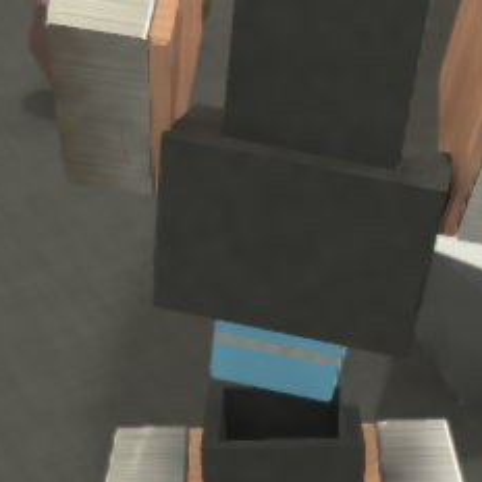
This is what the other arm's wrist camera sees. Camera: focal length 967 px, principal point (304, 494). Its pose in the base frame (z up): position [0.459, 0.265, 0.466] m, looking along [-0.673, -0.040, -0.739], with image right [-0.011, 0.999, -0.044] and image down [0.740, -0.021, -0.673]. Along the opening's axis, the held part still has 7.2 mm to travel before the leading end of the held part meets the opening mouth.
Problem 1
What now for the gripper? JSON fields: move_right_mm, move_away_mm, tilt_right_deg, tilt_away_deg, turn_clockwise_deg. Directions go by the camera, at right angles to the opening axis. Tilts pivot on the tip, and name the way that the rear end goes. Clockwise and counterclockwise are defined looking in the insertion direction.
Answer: {"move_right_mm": -0.1, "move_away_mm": 1.3, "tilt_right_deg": -9, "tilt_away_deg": 5, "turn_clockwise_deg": -11}
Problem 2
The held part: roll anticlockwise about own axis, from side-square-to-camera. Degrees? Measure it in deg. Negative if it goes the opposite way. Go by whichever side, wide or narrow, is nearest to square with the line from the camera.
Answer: -7
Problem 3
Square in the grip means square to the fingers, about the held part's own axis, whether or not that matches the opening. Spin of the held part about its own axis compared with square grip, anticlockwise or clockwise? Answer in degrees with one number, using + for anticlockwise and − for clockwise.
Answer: -9
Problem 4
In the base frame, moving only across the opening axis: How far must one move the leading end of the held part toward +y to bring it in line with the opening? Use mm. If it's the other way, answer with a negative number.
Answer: -0.2
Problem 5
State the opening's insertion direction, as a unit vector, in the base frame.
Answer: [0.30, -0.03, -0.95]
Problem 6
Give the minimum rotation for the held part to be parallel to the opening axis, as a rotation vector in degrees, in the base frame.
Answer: [9, -5, 3]
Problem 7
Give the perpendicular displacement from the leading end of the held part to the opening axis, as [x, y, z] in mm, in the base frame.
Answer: [-1.3, -0.2, -0.4]
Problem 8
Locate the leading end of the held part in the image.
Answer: (281, 363)
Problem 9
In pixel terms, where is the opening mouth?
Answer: (281, 411)
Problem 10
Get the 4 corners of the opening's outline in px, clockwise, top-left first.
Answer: (223, 387), (339, 384), (347, 437), (217, 441)
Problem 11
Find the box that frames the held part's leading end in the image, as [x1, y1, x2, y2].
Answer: [213, 329, 343, 401]
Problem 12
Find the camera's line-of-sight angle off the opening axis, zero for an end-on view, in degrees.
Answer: 64°
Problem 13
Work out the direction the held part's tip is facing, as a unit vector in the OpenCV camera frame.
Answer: [-0.14, 0.81, 0.57]
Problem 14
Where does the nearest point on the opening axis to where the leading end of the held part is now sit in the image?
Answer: (280, 359)
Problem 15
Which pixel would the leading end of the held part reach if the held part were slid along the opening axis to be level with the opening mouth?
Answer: (282, 415)
